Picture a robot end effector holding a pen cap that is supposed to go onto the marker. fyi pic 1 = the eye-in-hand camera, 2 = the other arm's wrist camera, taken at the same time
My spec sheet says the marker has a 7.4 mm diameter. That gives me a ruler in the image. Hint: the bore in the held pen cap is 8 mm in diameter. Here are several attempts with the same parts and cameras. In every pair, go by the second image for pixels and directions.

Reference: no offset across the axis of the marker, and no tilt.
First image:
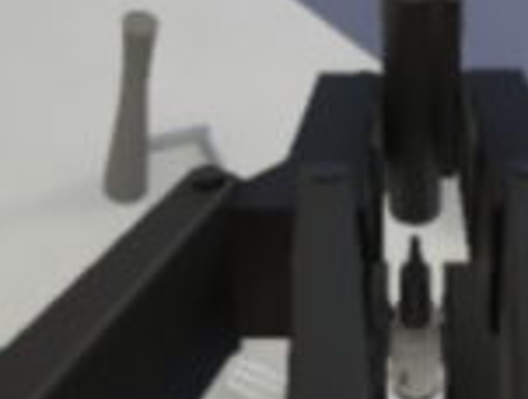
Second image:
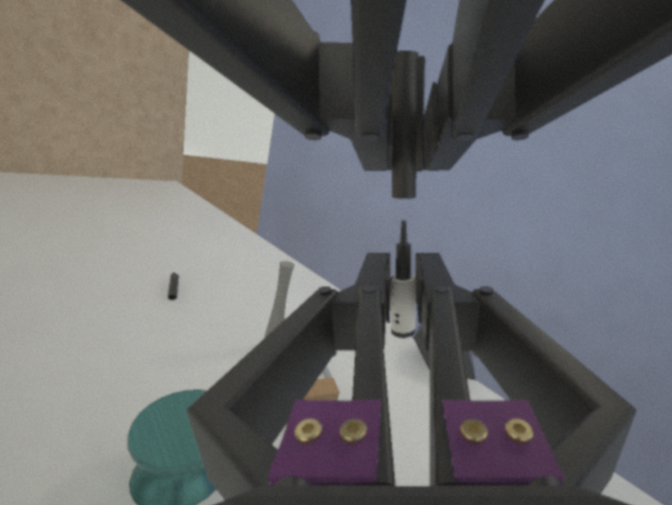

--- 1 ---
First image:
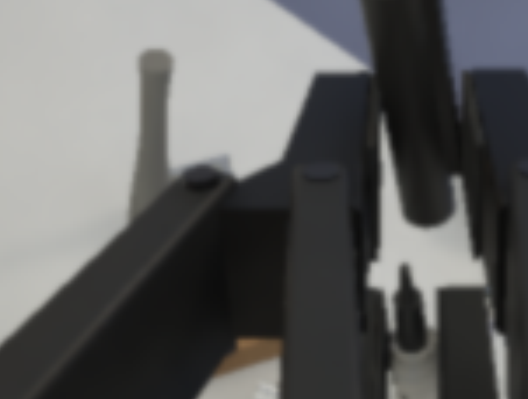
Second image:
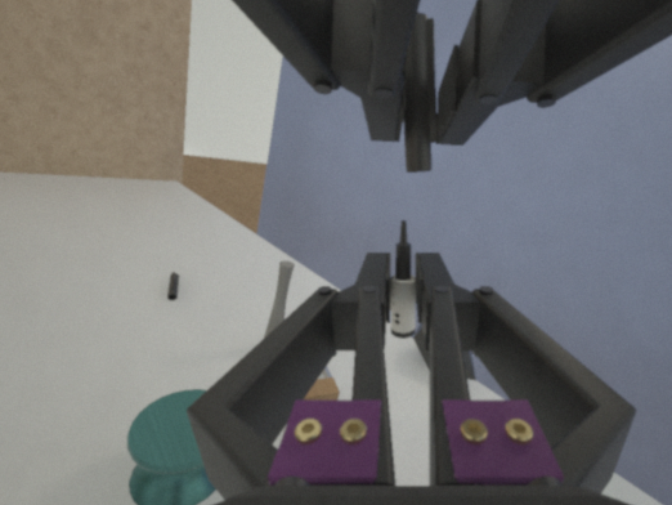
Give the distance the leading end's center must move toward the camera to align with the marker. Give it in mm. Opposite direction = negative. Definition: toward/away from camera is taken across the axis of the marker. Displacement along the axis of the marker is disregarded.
-2.0
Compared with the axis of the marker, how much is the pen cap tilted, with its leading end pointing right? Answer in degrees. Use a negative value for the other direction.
4
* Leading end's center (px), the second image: [419, 171]
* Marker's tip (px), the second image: [403, 220]

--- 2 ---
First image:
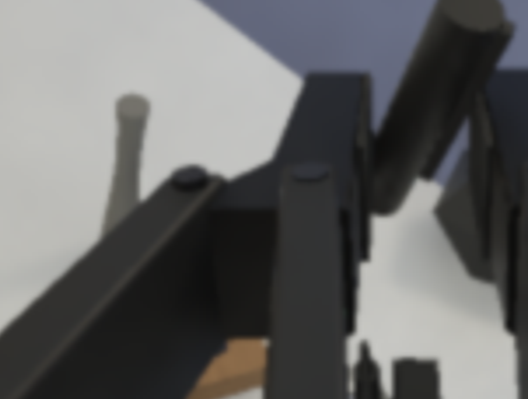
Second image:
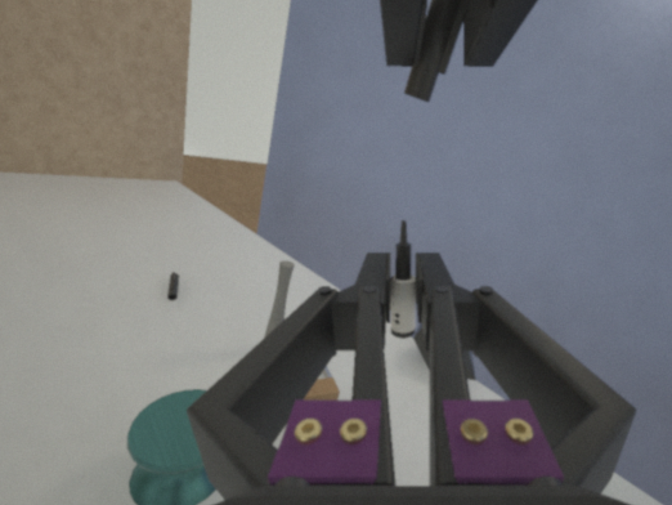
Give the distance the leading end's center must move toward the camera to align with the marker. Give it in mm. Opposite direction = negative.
1.7
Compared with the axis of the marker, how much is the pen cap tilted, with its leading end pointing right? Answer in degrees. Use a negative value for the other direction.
-18
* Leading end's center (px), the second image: [416, 98]
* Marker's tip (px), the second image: [403, 220]

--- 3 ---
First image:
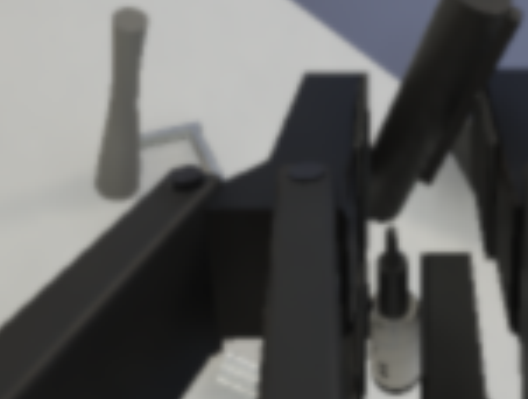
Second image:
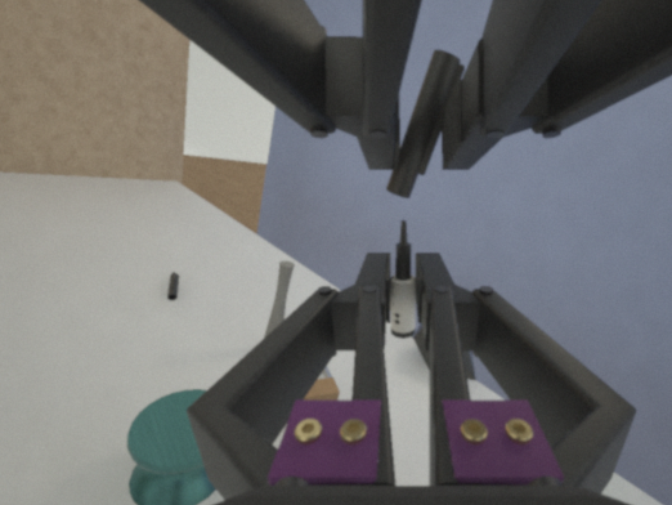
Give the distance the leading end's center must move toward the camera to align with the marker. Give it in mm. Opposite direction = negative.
-2.8
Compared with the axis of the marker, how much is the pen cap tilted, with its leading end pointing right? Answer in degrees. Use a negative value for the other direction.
-20
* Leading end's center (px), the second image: [397, 194]
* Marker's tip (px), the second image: [403, 220]

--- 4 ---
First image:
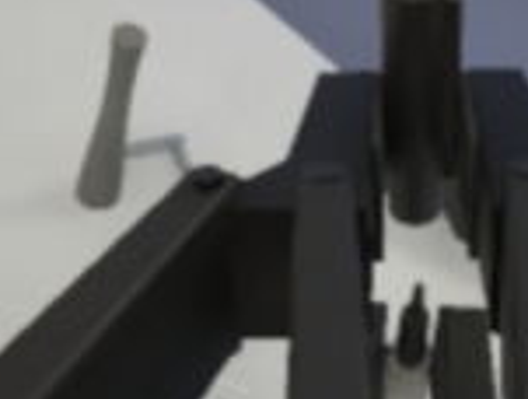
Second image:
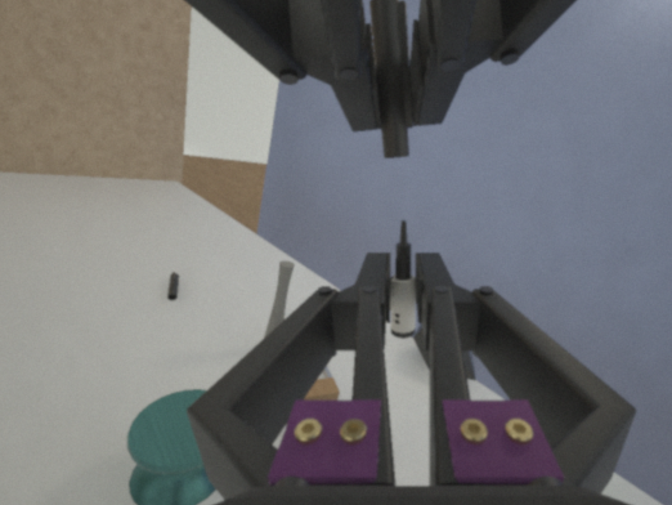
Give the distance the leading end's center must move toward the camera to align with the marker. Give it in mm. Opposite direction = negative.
-0.3
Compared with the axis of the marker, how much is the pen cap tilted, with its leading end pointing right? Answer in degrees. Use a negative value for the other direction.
5
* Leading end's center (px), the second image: [396, 157]
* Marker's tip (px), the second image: [403, 220]
